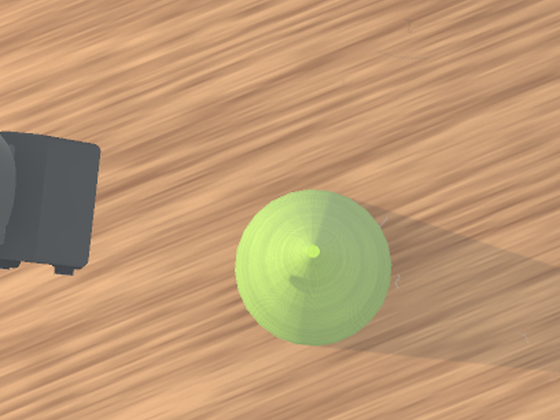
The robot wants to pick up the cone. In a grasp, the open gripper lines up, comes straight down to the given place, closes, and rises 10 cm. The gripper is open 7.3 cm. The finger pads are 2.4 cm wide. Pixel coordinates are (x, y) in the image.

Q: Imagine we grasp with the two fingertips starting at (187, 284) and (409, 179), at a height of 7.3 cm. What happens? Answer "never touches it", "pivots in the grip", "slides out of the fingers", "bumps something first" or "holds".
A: holds
